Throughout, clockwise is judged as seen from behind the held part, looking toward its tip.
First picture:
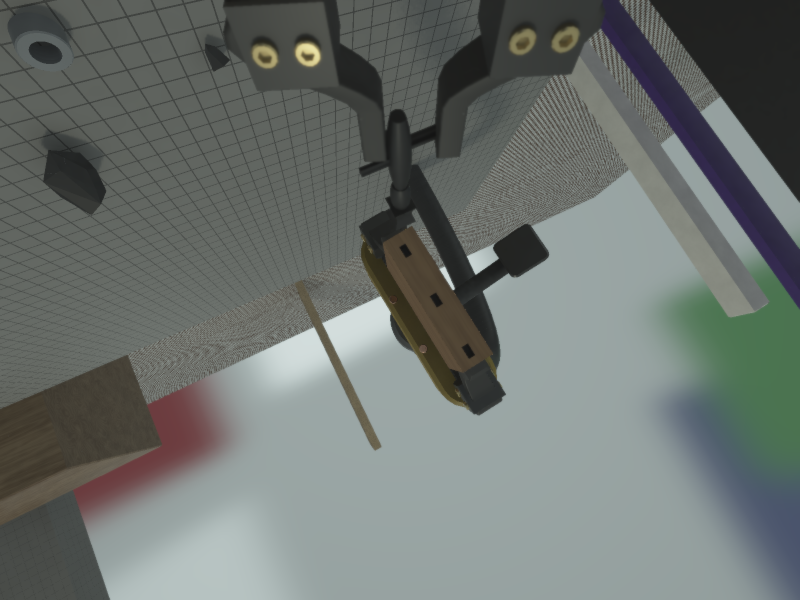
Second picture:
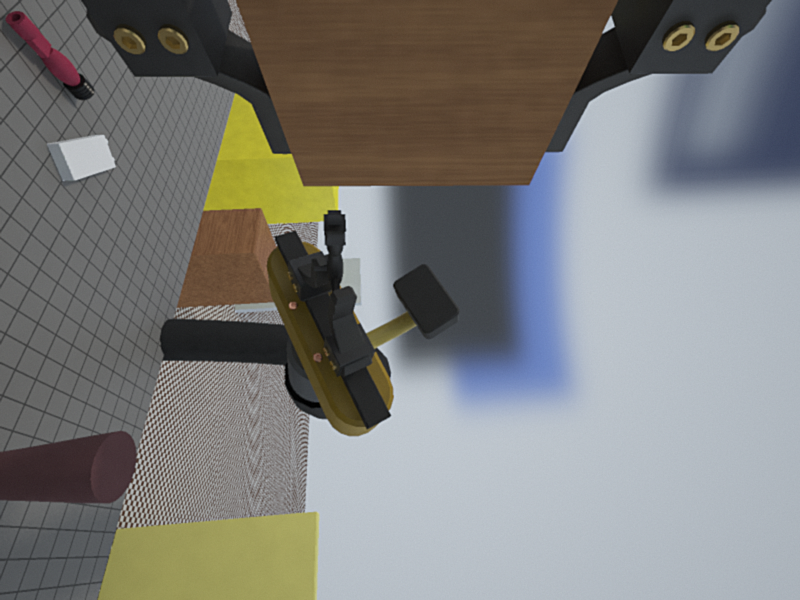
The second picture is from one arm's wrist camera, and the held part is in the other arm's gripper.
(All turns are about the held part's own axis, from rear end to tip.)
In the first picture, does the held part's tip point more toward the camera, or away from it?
away
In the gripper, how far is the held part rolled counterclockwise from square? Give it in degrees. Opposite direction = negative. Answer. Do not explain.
23
